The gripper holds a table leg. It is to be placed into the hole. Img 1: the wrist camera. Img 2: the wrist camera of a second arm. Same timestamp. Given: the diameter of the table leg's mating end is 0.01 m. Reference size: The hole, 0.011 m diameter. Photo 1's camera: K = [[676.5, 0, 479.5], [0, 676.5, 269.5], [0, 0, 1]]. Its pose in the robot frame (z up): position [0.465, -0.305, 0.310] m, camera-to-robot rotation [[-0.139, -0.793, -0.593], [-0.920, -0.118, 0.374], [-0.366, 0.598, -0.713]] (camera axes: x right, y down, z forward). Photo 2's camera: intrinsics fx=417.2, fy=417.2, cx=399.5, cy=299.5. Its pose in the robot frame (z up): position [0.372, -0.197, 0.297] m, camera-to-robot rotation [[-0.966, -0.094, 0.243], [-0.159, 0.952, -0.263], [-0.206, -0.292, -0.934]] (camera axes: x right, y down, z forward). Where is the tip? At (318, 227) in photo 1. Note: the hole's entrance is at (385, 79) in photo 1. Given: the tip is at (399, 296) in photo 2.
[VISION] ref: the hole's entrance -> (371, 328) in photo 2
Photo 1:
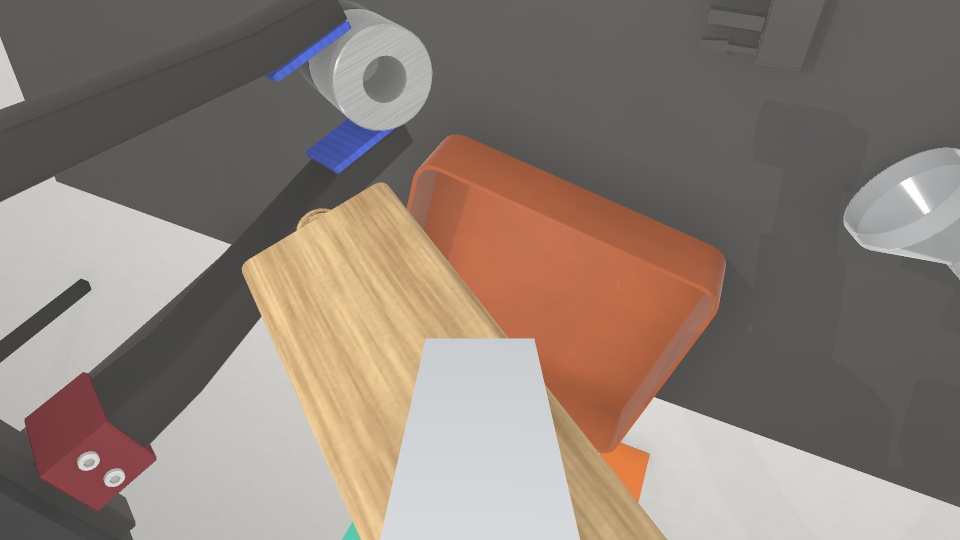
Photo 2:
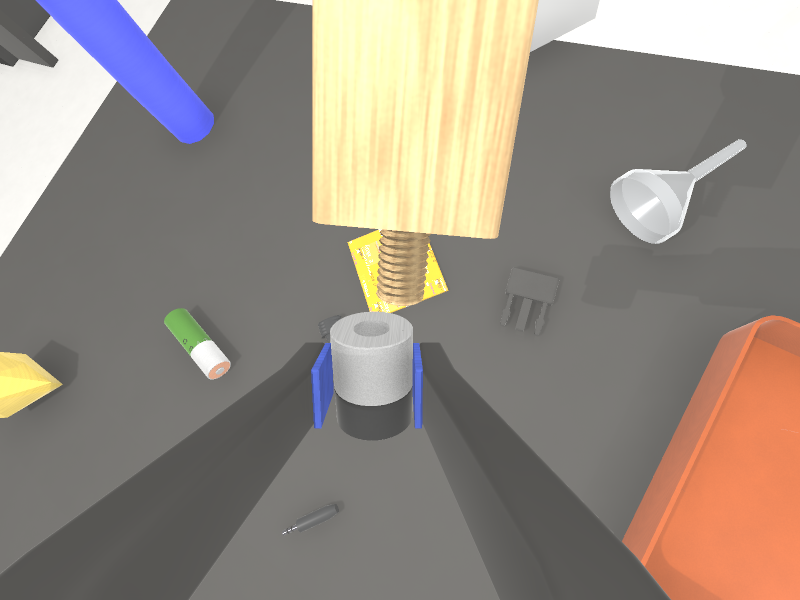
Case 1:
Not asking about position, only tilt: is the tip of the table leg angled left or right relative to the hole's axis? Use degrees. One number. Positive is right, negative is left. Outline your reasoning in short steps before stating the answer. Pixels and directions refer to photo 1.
Tip at (318, 227)
30 mm back along its center line: (371, 313)
If it were straight, that would be at (371, 299)
The difference has a component of 1.3 px left
At about 5.55 px/mm, that's 1.3 / 5.55 = 0.2 mm
Its tail end leans asin(0.2 / 30) = 0° that way
Answer: 0

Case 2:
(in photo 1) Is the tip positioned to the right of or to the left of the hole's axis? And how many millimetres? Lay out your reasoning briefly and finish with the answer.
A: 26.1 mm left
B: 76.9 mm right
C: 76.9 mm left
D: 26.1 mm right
Tip at (318, 227), hole at (385, 79)
Gap along the axis ≈ 23.5 mm
Pushed straight in, it lands at (288, 185)
Its miss has a component of 109.0 px left
Scale that way ≈ 4.18 px/mm
Offset = 109.0 / 4.18 = 26.1 mm
Answer: A

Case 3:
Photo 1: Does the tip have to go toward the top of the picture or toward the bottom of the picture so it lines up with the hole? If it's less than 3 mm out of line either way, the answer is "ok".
up

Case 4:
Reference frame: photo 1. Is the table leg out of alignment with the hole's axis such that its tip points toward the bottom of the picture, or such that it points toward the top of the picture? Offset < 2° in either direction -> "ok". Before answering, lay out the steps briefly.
Tip at (318, 227)
30 mm back along its center line: (371, 313)
If it were straight, that would be at (371, 299)
The difference has a component of 13.5 px toward the bottom of the picture
At about 4.64 px/mm, that's 13.5 / 4.64 = 2.9 mm
Its tail end leans asin(2.9 / 30) = 6° that way, so its tip points toward the top of the picture
Answer: up
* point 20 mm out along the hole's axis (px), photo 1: (420, 104)
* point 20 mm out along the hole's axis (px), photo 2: (369, 264)
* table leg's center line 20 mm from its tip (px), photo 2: (408, 198)
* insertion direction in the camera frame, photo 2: [0.01, 0.92, 0.39]
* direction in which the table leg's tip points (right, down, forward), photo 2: [-0.08, 0.90, 0.43]
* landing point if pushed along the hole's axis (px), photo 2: (400, 391)
